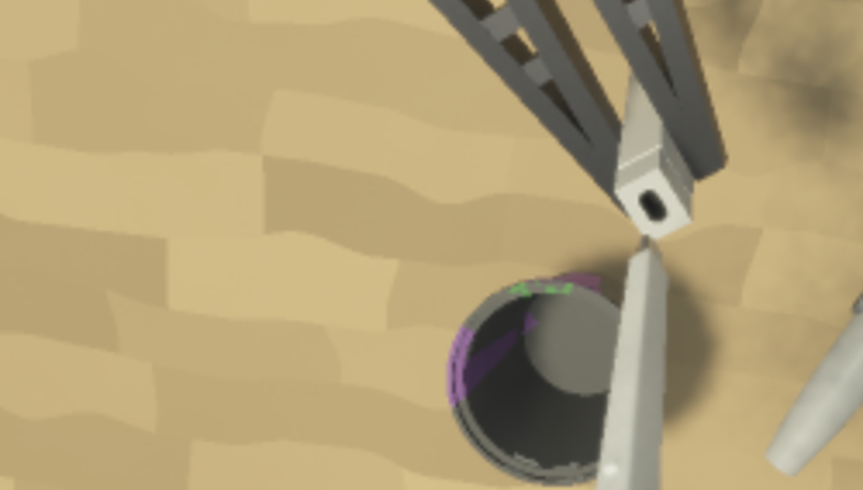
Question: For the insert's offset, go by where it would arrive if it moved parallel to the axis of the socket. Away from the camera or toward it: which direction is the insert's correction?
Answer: Away from the camera.
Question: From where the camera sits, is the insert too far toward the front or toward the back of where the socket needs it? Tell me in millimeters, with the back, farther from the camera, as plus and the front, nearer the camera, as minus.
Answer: -1.9 mm
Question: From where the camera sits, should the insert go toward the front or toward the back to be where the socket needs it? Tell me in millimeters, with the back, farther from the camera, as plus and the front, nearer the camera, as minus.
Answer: +1.9 mm
